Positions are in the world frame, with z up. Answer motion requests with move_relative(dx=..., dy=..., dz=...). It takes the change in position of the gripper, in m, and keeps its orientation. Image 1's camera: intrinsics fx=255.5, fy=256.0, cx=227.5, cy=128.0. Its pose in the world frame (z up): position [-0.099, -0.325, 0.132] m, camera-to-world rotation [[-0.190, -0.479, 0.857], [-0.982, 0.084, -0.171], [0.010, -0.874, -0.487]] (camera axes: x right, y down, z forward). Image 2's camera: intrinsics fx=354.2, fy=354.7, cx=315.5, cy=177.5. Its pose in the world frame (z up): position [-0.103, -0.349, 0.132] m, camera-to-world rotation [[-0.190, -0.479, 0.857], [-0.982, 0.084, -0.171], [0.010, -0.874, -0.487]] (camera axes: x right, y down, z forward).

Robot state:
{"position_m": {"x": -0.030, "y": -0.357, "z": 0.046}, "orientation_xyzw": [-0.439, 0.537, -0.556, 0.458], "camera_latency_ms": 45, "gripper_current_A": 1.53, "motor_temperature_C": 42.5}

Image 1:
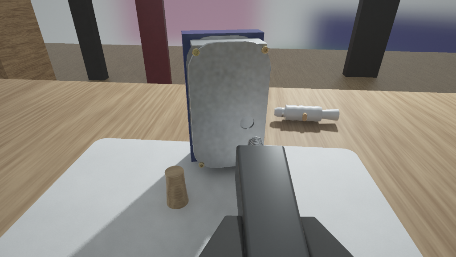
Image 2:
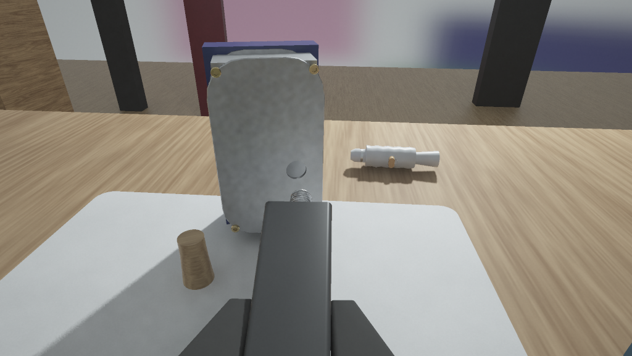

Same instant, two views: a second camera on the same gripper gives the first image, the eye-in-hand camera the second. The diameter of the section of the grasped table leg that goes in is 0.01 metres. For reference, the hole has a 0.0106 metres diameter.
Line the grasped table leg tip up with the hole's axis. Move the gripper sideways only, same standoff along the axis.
move_relative(dx=0.000, dy=-0.002, dz=0.000)
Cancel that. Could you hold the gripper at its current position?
move_relative(dx=0.000, dy=0.000, dz=0.000)
